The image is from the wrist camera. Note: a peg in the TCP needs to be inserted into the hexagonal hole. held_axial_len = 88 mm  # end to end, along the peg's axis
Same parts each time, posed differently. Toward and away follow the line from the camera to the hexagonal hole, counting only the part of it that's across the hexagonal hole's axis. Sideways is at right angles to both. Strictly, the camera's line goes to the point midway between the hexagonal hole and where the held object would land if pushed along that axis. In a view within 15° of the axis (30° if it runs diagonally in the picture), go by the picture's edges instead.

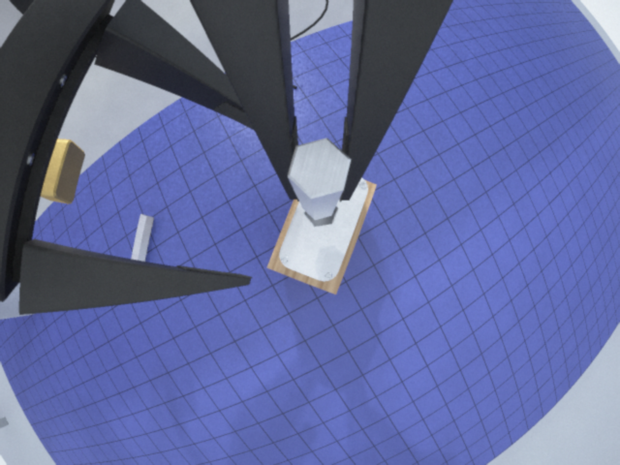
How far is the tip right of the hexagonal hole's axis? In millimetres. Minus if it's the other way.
-2.2

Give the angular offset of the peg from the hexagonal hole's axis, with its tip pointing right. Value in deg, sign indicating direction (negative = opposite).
1

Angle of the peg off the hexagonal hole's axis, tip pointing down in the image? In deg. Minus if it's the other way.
-3

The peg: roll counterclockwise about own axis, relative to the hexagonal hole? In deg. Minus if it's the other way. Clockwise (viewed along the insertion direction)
7

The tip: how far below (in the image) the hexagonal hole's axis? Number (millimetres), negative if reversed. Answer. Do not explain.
0.3

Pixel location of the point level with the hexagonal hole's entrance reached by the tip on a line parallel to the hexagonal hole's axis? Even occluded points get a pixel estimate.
(318, 210)

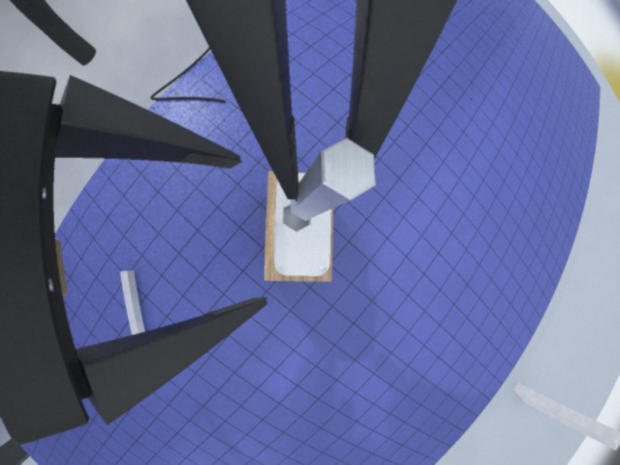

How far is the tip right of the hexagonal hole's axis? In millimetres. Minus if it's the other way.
0.5

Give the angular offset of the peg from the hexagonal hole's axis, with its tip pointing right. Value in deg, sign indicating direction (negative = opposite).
-3

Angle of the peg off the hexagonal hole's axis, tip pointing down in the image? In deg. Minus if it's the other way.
0

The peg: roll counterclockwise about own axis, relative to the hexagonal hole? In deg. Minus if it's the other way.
3

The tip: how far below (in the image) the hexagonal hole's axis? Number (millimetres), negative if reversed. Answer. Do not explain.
-2.9

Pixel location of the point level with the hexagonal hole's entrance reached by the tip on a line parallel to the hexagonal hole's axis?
(297, 212)

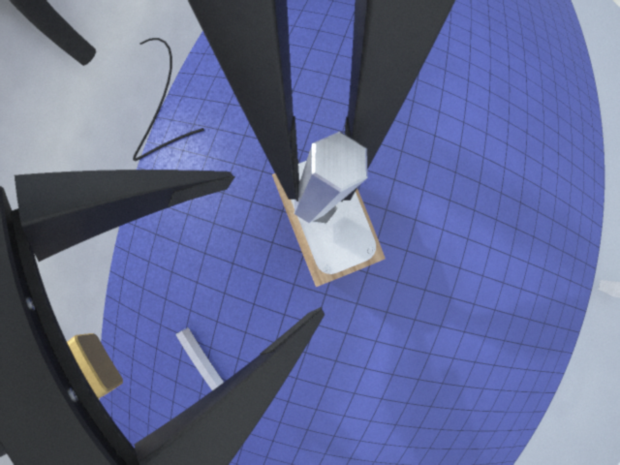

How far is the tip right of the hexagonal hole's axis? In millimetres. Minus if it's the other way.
-7.0

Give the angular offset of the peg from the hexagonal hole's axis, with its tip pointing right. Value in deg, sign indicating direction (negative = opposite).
-9

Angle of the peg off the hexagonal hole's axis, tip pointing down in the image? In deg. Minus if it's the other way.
3

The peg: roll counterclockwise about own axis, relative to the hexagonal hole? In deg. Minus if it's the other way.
-23

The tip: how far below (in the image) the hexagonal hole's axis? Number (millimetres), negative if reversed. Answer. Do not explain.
2.6

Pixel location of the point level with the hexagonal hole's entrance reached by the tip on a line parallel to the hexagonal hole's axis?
(310, 210)

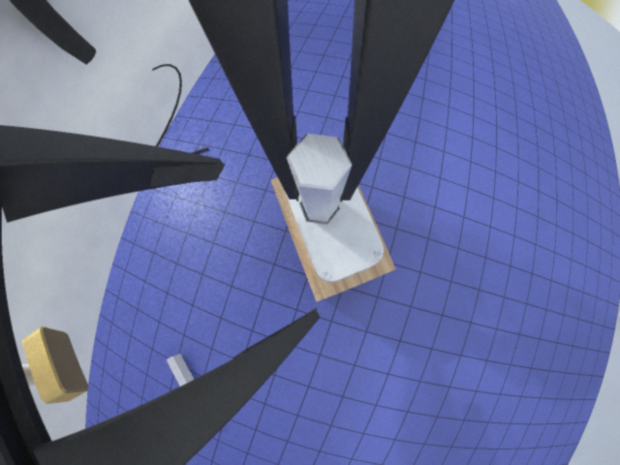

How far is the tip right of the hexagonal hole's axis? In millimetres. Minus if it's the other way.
0.3

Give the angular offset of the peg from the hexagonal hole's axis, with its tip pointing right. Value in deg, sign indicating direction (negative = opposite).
-1

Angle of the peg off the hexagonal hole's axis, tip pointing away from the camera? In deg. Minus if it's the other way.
8

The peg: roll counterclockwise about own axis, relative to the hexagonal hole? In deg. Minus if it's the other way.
1

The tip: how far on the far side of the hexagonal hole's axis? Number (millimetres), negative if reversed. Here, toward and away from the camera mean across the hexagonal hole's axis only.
-0.9

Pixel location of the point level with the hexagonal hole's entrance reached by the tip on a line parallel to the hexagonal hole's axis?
(320, 207)

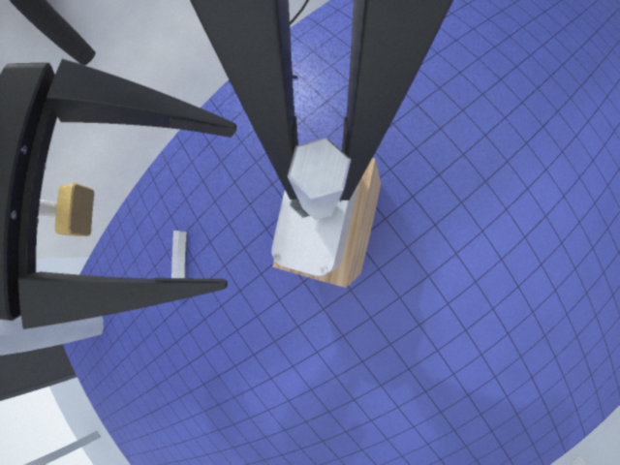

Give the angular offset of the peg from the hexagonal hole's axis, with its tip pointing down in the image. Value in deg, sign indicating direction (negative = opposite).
7

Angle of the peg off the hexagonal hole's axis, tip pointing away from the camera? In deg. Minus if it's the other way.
14

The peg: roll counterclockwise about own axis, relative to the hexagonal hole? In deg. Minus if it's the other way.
-1

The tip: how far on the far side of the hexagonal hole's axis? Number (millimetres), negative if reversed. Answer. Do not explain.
-11.4

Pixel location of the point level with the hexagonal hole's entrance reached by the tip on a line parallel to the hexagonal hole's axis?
(322, 205)

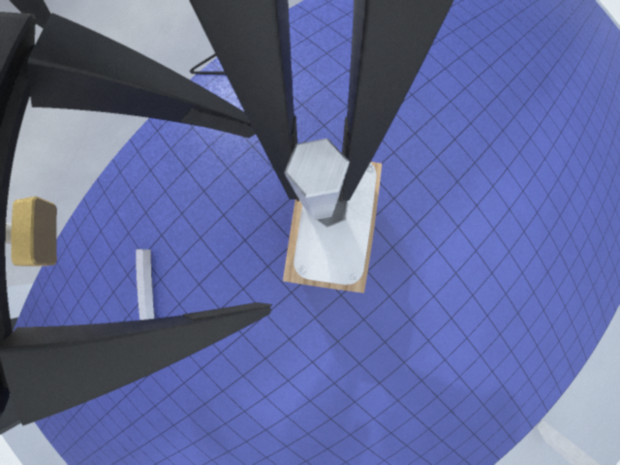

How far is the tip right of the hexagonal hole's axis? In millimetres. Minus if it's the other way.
-6.0

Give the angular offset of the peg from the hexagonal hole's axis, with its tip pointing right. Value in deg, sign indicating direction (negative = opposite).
1

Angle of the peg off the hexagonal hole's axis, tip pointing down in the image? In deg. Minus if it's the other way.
0

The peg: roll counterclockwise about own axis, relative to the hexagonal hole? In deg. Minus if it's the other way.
-11

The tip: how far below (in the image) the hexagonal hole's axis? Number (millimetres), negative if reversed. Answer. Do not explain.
-1.6

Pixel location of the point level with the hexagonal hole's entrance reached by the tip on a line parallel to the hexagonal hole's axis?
(320, 204)

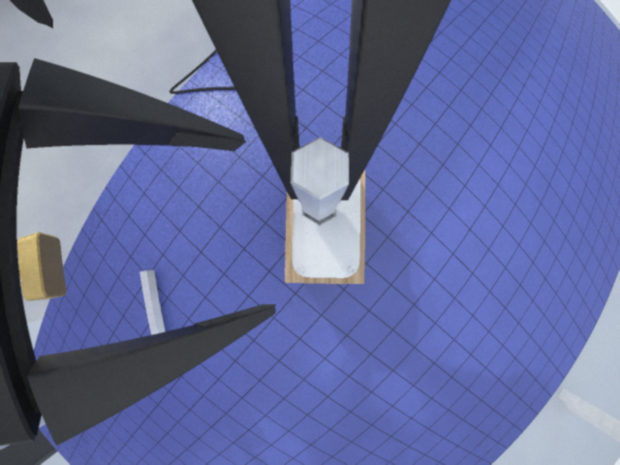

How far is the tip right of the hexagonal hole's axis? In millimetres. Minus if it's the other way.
0.0

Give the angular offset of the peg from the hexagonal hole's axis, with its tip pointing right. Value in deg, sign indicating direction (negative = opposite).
0

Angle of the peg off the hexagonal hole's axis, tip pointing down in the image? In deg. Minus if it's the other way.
0

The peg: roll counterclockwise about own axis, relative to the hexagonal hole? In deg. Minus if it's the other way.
0

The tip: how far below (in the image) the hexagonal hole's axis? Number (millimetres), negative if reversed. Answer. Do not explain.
0.0

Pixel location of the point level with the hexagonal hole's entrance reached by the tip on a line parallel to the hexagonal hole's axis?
(319, 205)

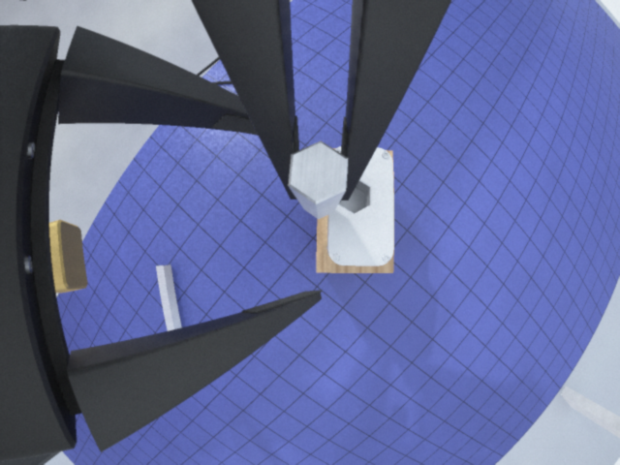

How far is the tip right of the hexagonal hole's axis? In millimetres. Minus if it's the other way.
-24.1

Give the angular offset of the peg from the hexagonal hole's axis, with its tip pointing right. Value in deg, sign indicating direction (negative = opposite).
1

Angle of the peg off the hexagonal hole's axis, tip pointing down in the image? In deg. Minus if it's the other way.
-2

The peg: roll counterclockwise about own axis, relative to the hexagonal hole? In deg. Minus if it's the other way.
-4

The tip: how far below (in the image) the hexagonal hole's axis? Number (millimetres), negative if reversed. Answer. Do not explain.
6.8

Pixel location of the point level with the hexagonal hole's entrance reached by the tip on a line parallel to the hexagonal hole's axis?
(319, 204)
